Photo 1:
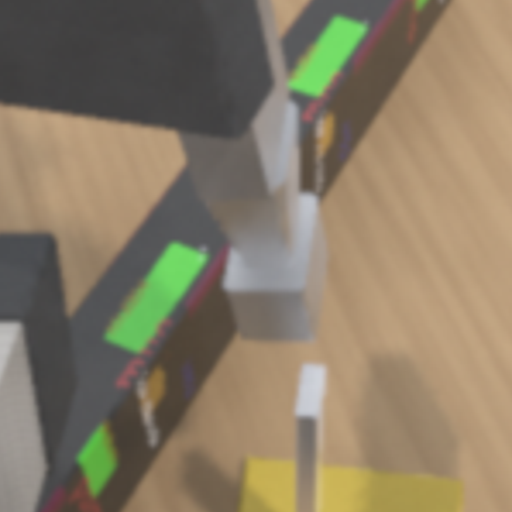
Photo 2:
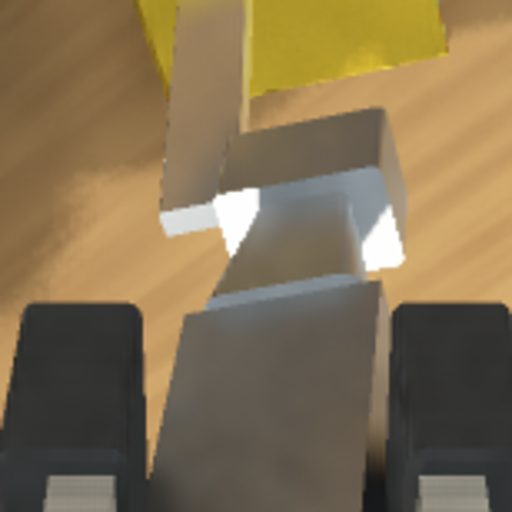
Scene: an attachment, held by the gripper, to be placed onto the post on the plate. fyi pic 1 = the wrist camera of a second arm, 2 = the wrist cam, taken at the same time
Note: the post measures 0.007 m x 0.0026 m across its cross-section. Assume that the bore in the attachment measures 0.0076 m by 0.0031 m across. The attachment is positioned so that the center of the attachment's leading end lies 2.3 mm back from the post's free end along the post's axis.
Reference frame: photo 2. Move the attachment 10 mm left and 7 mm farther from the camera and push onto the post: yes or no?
No. Tilt the attachment's back end 4 deg right and 7 deg farther from the camera, pivoting on its leading end. Then make that move, and guide it straight on.

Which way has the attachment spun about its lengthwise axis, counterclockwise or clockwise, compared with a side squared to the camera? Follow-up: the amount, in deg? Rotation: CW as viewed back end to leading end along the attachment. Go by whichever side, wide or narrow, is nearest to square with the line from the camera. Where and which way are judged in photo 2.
21 deg counterclockwise
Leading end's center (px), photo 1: (285, 295)
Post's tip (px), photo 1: (310, 390)
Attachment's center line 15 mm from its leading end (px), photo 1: (264, 214)
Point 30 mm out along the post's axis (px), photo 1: (312, 217)
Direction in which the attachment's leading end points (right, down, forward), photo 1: [0.14, 0.55, 0.83]
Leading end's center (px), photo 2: (318, 167)
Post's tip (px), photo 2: (201, 217)
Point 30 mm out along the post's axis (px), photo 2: (186, 455)
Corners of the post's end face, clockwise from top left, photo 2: (158, 213), (236, 197), (244, 221), (166, 236)
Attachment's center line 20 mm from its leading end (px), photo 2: (300, 294)
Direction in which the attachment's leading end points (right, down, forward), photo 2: [0.09, -0.61, 0.78]
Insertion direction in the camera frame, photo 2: [0.02, -0.71, 0.70]
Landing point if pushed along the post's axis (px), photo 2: (318, 150)
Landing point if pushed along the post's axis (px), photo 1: (286, 307)
